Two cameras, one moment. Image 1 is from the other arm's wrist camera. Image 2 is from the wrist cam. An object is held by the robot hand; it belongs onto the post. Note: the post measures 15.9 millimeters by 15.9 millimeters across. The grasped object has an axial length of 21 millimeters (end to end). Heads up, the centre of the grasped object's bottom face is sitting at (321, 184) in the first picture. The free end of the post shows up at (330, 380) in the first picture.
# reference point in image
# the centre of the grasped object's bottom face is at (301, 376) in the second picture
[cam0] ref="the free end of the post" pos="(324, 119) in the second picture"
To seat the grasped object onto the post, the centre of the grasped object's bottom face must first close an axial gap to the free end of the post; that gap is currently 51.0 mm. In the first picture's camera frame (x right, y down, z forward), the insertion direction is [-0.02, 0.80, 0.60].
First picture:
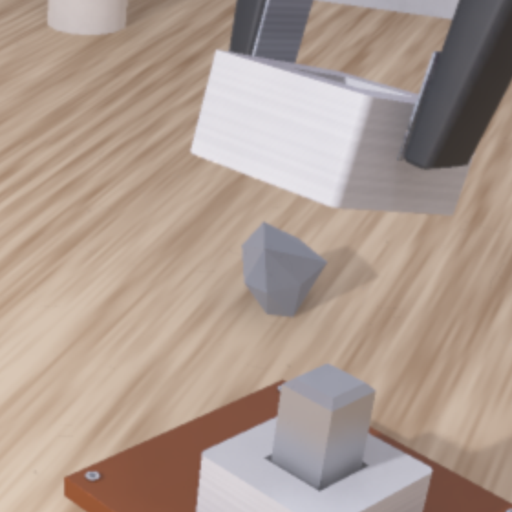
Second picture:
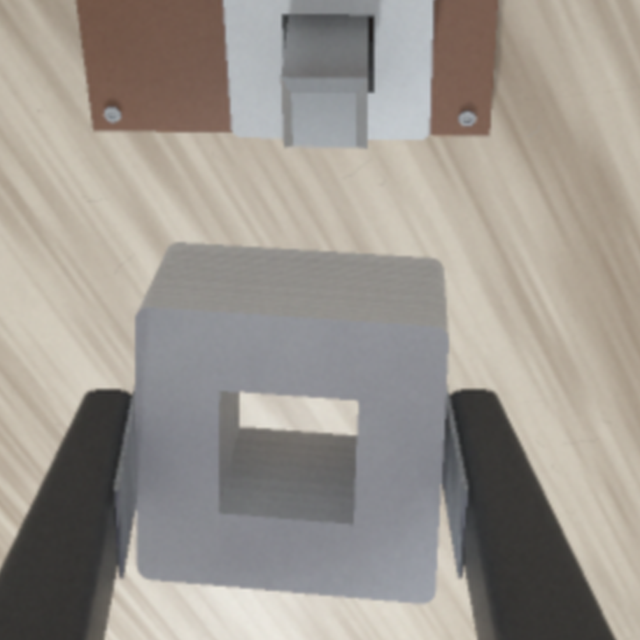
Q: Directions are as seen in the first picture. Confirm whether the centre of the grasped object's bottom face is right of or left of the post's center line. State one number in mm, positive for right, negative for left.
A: -9

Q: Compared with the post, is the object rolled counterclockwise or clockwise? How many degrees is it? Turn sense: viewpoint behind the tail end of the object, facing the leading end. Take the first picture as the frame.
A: 1.6 deg clockwise

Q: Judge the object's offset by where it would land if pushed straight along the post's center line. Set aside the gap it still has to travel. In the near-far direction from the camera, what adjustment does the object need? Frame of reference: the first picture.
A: Move it farther from the camera.

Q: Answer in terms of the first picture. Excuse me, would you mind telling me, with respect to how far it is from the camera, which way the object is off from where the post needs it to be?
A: Too near the camera

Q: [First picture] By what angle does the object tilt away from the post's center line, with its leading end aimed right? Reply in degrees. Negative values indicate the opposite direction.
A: -8.3

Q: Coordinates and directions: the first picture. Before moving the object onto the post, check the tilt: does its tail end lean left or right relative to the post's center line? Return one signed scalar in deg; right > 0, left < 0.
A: 8.3

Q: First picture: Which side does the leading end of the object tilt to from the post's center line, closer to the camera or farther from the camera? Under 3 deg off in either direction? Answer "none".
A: Closer

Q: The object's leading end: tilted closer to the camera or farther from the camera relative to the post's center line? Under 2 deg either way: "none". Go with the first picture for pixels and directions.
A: Closer

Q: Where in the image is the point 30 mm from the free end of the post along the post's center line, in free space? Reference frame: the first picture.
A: (349, 264)

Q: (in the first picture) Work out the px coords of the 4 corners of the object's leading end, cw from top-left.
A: (186, 151), (310, 164), (456, 216), (334, 208)

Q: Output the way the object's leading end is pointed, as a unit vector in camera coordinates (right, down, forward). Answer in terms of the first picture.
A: [-0.21, 0.88, 0.42]

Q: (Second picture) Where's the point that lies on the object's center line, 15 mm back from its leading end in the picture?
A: (291, 433)

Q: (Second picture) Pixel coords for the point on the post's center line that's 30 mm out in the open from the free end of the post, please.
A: (316, 224)

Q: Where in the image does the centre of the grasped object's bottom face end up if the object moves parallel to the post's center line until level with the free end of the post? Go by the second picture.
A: (316, 172)

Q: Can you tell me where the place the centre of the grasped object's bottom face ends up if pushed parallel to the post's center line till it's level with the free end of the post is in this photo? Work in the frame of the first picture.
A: (290, 393)

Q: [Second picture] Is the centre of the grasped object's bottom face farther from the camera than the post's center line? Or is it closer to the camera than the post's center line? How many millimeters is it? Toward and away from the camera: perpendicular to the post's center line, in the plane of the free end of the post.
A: 12 mm farther

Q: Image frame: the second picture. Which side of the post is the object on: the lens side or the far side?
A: the far side
